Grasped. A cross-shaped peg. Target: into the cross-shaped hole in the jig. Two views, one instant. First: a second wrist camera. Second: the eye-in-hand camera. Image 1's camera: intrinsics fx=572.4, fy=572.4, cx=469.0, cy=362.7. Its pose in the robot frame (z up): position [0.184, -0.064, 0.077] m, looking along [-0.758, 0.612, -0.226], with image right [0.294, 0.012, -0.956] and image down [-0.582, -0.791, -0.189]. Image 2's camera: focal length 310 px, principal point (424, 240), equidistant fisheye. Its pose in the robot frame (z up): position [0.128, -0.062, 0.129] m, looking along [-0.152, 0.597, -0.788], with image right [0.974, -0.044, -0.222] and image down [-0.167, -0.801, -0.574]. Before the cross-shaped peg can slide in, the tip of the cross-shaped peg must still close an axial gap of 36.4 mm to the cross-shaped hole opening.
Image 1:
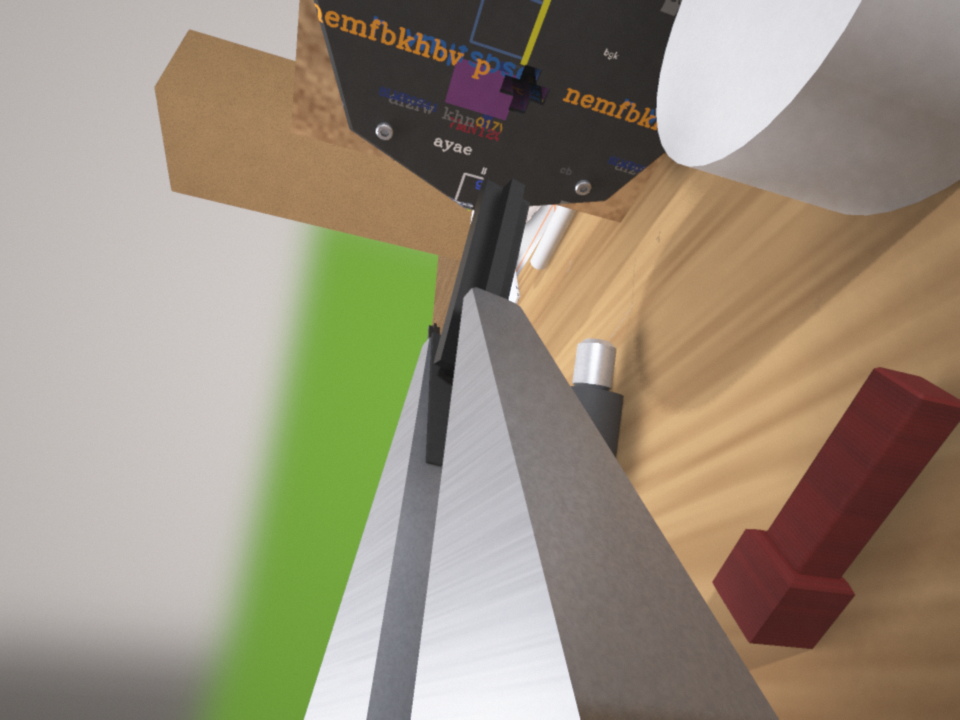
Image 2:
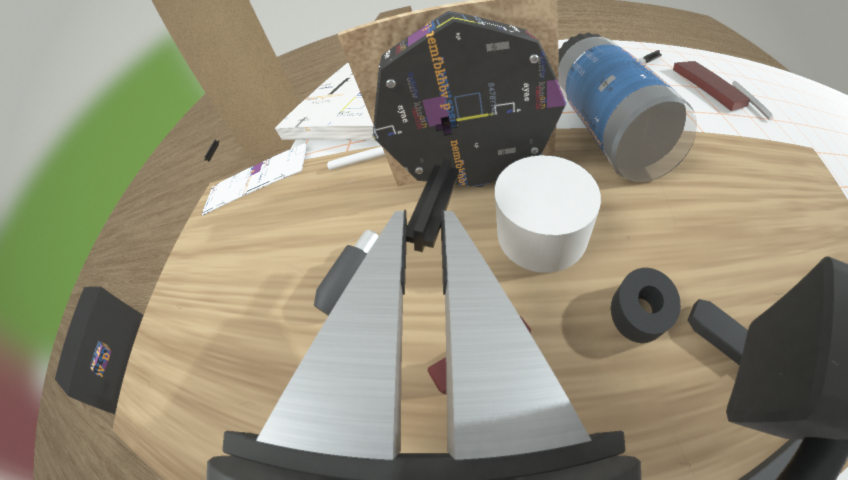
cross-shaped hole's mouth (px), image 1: (524, 90)
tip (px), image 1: (505, 194)
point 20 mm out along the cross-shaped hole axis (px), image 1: (529, 140)
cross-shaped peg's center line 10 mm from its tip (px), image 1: (494, 239)
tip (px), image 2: (446, 169)
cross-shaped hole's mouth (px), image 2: (446, 126)
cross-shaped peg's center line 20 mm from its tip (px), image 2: (432, 204)
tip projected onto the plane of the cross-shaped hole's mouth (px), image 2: (438, 119)
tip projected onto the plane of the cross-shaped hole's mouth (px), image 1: (501, 96)
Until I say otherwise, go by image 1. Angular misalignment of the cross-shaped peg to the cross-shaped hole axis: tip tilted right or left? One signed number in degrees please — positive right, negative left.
14
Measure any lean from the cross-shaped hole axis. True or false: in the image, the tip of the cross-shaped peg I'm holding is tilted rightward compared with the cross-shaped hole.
True
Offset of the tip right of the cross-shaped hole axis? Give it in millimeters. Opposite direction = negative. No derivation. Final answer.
-5.3
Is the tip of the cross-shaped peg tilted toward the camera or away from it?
toward
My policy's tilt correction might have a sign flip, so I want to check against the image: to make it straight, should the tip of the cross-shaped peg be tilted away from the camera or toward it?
The tip should be tilted away from the camera.
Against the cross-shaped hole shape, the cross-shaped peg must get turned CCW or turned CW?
CCW
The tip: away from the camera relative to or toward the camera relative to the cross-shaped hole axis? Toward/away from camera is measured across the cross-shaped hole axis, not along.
away
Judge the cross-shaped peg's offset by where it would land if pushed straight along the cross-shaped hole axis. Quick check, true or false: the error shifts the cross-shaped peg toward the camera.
False
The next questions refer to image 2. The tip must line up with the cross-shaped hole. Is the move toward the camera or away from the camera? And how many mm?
away, 4.5 mm
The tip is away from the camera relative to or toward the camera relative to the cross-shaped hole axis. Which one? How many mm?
toward, 4.5 mm
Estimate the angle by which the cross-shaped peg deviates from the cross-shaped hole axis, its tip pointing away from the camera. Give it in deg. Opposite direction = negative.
7
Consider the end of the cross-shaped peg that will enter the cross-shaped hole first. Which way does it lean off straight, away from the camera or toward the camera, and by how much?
Away from the camera, 7°
